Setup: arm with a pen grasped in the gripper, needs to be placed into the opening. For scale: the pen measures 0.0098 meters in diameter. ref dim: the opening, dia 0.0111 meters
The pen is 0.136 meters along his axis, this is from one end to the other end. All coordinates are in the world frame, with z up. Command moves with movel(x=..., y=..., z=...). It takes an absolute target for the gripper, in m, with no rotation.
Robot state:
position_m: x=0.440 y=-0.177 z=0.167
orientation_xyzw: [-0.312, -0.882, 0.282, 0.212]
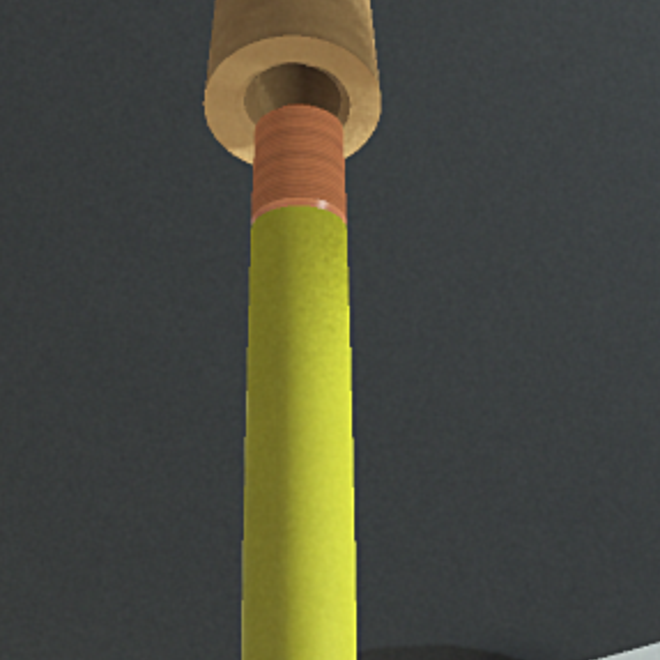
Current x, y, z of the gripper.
x=0.440 y=-0.177 z=0.167
